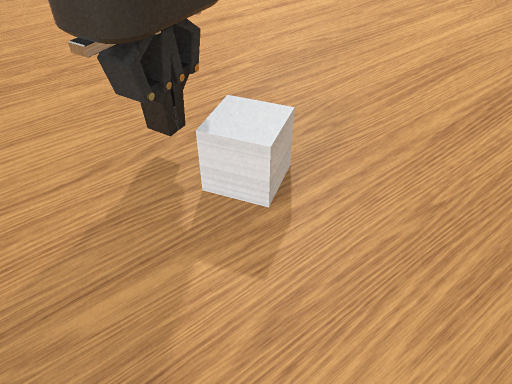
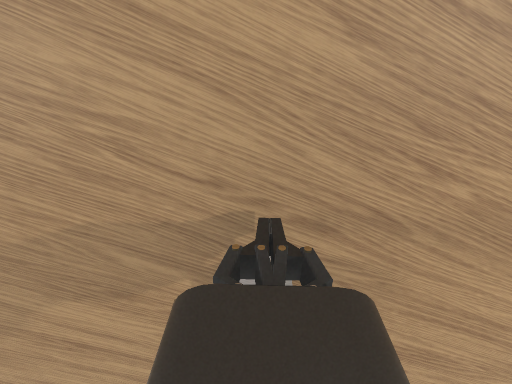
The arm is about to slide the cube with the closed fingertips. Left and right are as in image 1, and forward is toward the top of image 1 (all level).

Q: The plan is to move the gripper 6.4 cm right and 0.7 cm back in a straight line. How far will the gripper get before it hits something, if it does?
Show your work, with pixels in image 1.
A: Path of the gripper's tip: (166, 126) to (263, 132)
Height above the table: 1.8 cm to 1.8 cm
After 2.8 cm, a finger hits the cube at (227, 94).
Answer: About 2.8 cm
